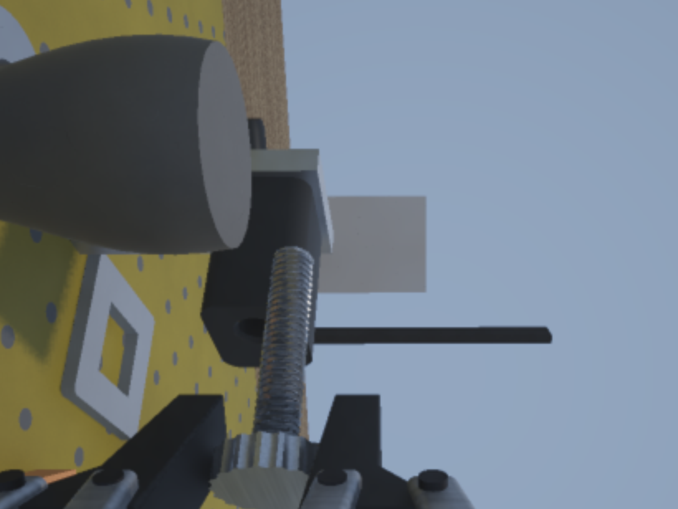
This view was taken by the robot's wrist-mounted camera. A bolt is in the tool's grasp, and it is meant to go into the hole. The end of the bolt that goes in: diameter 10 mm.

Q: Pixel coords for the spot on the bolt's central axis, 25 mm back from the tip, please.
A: (285, 344)

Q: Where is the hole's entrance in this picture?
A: (258, 331)

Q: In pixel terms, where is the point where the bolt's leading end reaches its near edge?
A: (295, 246)

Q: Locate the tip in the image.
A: (293, 259)

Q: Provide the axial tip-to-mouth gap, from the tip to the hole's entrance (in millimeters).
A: 1.8

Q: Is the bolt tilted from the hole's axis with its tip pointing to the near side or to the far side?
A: Far side

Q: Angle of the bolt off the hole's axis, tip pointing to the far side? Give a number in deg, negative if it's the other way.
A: 3.7

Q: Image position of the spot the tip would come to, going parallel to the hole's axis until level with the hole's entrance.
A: (293, 253)

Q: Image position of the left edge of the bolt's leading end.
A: (273, 256)

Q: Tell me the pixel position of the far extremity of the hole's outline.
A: (257, 341)

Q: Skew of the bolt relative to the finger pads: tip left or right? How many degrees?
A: 1.1 degrees left

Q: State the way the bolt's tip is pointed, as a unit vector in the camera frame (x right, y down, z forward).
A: [-0.02, -0.85, 0.53]

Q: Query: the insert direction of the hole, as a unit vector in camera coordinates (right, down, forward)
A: [0.00, -0.88, 0.47]

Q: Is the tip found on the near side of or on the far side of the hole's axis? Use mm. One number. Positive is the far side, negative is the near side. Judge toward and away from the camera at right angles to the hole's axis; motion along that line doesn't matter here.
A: -39.2

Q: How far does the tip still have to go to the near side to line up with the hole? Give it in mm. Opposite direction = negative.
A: -39.2

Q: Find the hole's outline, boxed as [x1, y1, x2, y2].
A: [238, 321, 278, 341]
